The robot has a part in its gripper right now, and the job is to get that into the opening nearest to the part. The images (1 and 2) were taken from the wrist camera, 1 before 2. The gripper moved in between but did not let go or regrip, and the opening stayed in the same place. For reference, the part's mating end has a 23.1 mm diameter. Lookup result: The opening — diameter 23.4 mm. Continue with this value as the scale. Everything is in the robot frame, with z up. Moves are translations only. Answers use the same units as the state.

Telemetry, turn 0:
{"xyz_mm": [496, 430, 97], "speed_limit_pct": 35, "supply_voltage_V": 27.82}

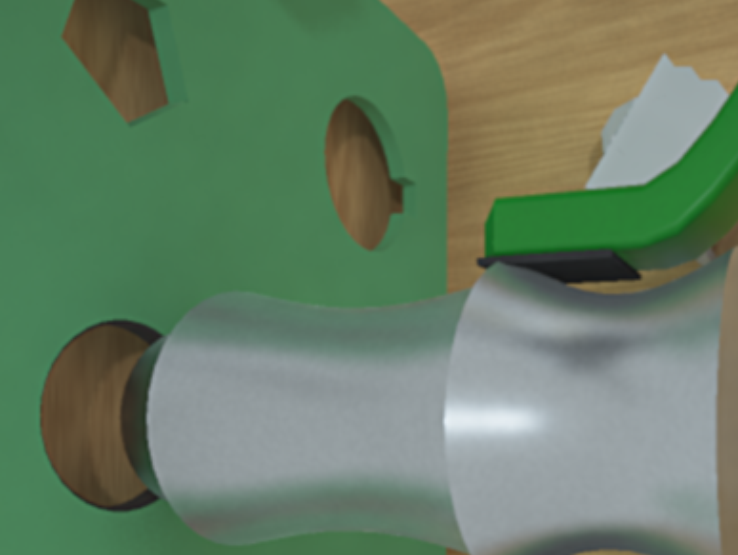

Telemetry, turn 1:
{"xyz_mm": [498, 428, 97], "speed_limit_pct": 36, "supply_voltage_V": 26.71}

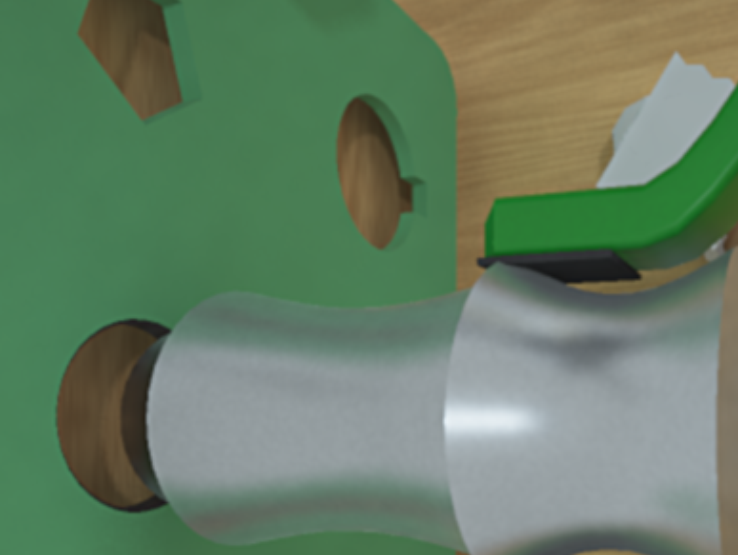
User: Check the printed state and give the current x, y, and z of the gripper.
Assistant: [498, 428, 97]
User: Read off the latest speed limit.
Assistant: 36%
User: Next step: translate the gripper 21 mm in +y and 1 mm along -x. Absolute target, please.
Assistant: [497, 449, 97]
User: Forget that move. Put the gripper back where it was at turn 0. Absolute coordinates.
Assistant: [496, 430, 97]
